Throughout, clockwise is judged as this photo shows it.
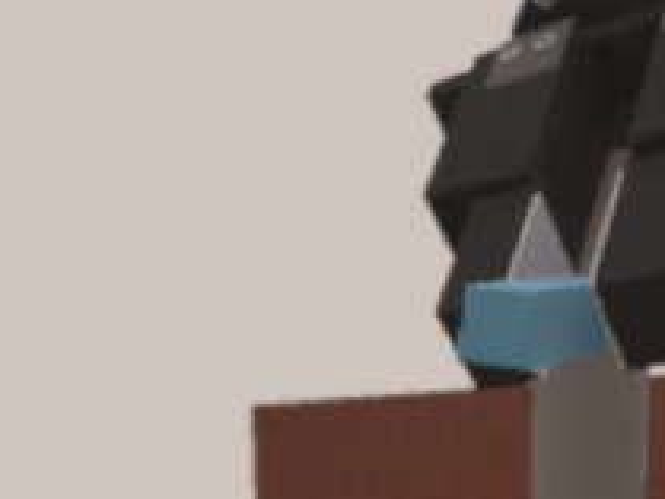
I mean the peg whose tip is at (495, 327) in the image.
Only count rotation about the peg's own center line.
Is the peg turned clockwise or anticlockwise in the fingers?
Clockwise
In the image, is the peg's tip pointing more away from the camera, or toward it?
Toward
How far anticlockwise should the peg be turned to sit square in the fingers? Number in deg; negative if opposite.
+15
